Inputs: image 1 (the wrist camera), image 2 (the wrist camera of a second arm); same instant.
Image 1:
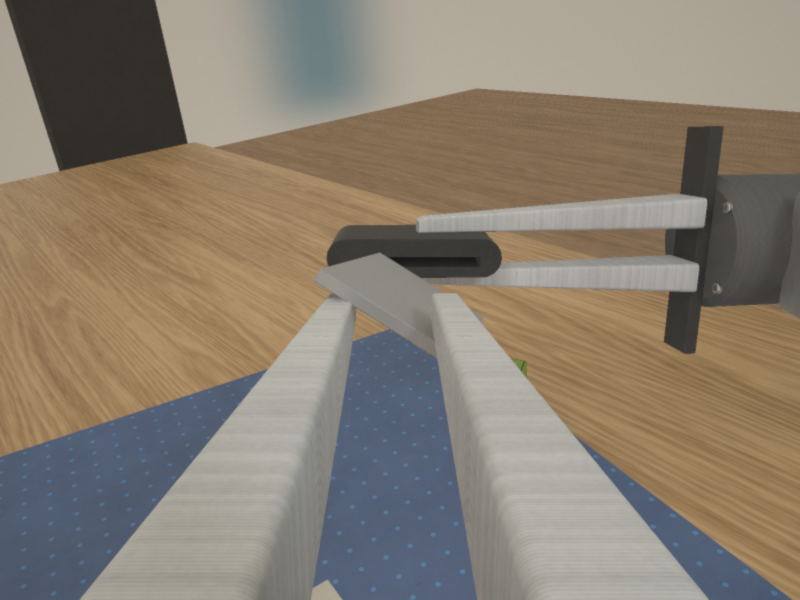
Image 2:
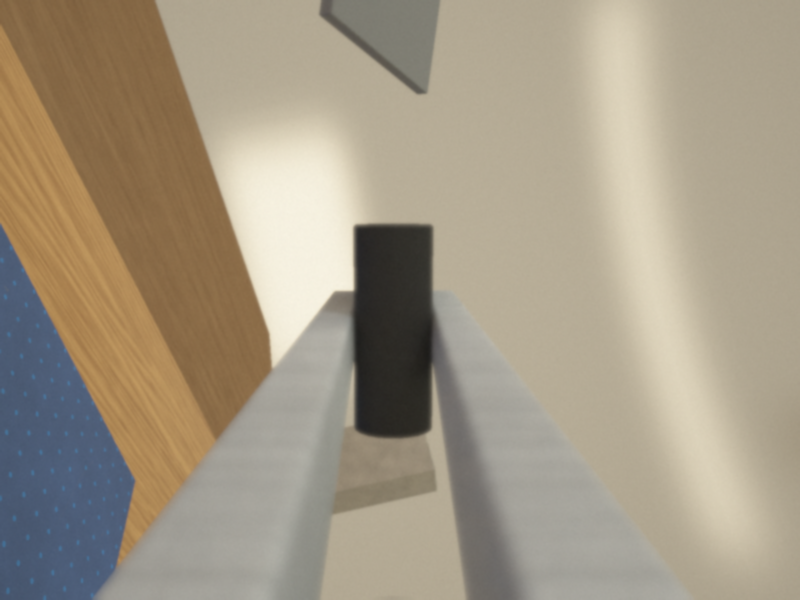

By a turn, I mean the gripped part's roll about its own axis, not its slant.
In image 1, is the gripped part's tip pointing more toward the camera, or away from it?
Away

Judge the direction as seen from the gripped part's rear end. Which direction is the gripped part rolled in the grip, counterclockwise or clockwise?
Clockwise

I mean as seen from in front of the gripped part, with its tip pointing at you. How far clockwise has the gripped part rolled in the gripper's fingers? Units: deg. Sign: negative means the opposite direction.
-31

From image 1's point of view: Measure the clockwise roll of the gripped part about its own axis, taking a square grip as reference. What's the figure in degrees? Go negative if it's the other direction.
31

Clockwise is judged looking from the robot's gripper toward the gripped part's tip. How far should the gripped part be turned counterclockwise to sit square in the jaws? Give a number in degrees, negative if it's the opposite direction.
31

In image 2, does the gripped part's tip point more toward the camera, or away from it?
Toward
